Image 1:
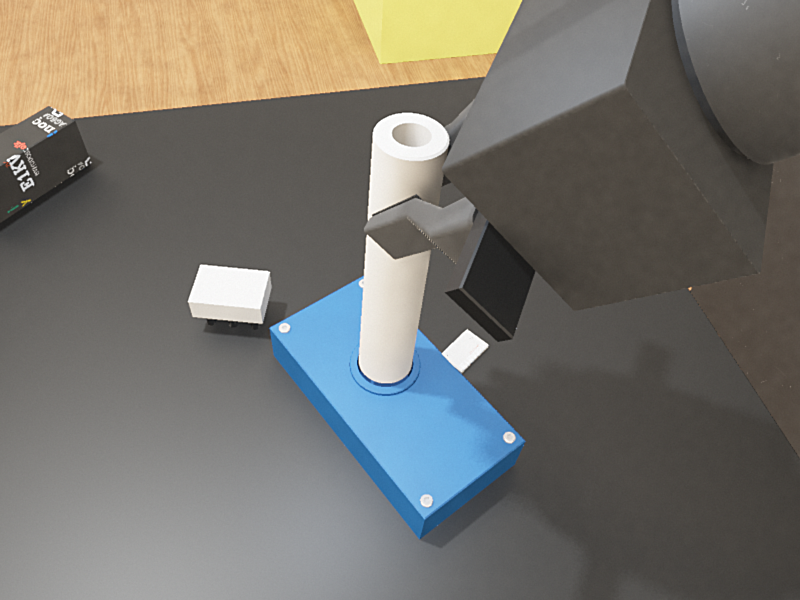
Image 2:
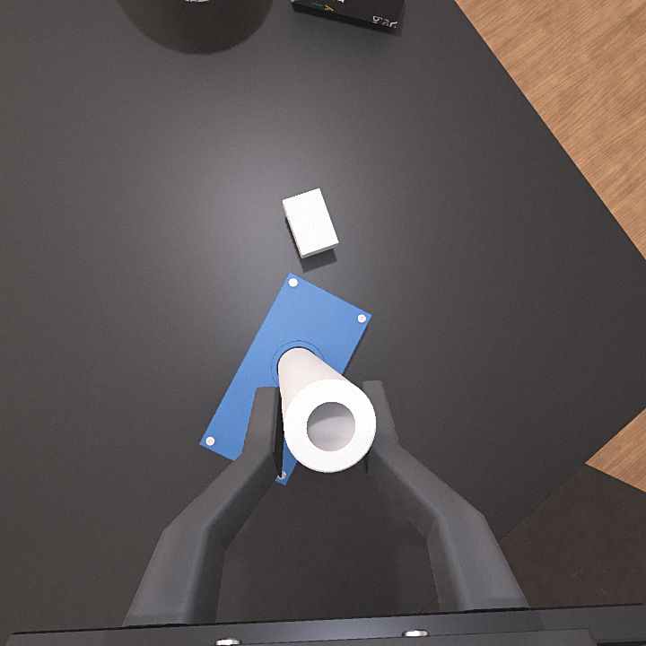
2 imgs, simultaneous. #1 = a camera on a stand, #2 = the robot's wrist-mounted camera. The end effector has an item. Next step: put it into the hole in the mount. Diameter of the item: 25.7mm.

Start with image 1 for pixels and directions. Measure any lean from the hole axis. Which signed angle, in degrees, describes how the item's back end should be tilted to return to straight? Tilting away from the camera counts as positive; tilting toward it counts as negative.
-2°
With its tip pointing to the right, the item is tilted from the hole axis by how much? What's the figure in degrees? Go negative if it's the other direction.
-1
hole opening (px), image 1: [385, 362]
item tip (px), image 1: [385, 360]
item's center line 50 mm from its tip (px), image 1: [393, 293]
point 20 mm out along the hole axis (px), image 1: [387, 339]
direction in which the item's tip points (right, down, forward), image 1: [-0.09, 0.64, 0.76]
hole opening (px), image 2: [298, 368]
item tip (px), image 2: [298, 368]
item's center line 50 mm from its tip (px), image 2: [305, 380]
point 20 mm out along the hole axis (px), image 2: [299, 372]
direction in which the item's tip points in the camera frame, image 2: [-0.13, 0.00, 0.99]
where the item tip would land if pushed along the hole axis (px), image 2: [298, 368]
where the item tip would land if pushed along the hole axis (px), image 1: [385, 362]
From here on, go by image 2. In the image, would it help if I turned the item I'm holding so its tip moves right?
Yes
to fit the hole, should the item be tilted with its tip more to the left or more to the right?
right
